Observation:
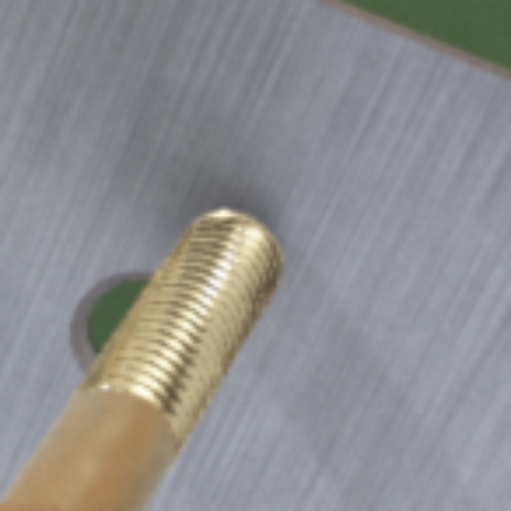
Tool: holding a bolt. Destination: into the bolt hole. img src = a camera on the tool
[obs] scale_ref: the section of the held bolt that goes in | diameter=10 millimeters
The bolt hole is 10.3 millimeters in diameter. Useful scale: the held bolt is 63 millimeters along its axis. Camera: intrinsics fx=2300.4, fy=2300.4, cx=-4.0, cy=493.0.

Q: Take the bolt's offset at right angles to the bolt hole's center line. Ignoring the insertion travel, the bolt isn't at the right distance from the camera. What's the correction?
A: Move it farther from the camera.

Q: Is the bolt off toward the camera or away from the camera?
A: toward the camera

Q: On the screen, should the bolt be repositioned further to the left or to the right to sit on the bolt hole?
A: It should be repositioned further to the left.

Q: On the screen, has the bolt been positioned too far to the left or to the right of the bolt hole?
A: It has been positioned too far to the right.

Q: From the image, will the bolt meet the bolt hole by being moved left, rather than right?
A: Yes

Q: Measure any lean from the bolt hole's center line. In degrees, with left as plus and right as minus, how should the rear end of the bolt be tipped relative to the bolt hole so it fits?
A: -13°

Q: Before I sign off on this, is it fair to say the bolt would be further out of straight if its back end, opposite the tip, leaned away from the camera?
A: Yes

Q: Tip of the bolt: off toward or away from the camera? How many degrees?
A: Toward, 8°
